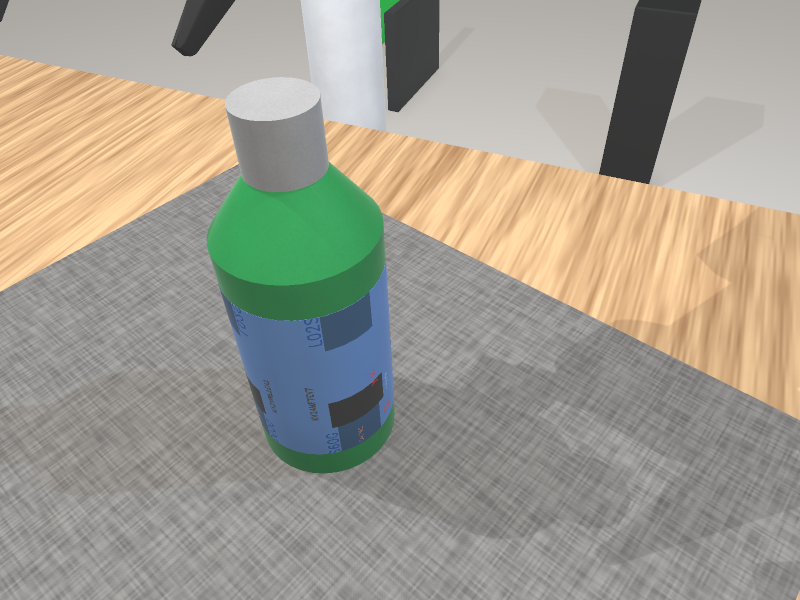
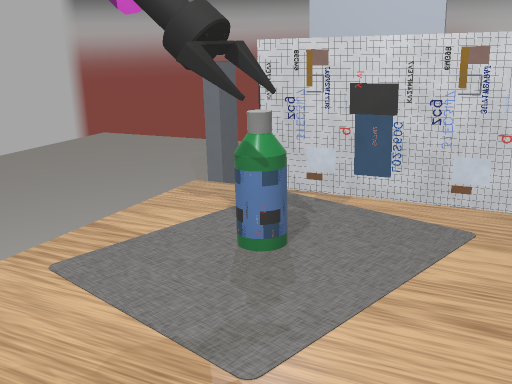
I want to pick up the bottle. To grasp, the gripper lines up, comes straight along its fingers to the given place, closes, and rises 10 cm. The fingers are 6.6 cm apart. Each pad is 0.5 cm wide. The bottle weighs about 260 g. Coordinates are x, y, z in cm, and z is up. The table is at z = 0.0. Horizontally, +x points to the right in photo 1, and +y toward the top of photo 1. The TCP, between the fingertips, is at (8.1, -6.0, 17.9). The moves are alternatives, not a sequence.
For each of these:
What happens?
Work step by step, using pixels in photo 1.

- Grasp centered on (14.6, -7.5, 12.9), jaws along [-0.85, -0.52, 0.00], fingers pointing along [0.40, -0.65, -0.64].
Open fingertips: (233, 252) and (427, 180)
Their height above the table: 12.9 cm
Way in: clear.
The fingers overlap it by 4.7 cm from their tips.
Width at the pads: 2.6 cm
Once gripped, the pads press on it about 10° from head-on.
Weight: about 260 g
Center of mass: (312, 317)
The pads can hold that.
Answer: It's held firmly, and lifts cleanly.

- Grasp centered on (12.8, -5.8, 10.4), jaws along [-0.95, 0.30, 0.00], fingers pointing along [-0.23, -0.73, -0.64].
Open fingertips: (212, 228) and (385, 259)
Their height above the table: 10.4 cm
Way in: clear.
The fingers overlap it by 3.0 cm from their tips.
Width at the pads: 6.0 cm
Once gripped, the pads press on it head-on.
Weight: about 260 g
Center of mass: (312, 317)
The pads can hold that.
Answer: It's held firmly, and lifts cleanly.

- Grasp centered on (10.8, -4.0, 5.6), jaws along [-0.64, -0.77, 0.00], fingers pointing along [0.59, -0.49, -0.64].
Open fingertips: (206, 351) and (323, 264)
Their height above the table: 5.6 cm
Way in: clear.
The fingers overlap it by 0.7 cm from their tips.
They meet a corner or a slope.
That's too steep for friction to hold.
Answer: It slips out as the fingers close.

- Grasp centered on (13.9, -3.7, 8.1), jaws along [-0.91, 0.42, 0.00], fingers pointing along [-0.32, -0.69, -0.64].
Open fingertips: (268, 234) and (413, 275)
Their height above the table: 8.1 cm
Way in: clear.
The fingers overlap it by 1.3 cm from their tips.
They meet a corner or a slope.
That's too steep for friction to hold.
Answer: It slips out as the fingers close.

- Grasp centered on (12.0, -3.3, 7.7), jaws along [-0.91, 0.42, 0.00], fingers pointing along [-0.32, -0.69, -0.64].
Open fingertips: (225, 238) and (363, 278)
Their height above the table: 7.7 cm
Way in: a finger hits the bottle at (372, 243).
Answer: A finger hits the bottle on the way in.

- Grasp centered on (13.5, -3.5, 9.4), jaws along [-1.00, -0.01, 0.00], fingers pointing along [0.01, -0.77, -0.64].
Open fingertips: (240, 229) and (410, 223)
Their height above the table: 9.4 cm
Way in: clear.
The fingers overlap it by 1.4 cm from their tips.
They meet a corner or a slope.
That's too steep for friction to hold.
Answer: It slips out as the fingers close.
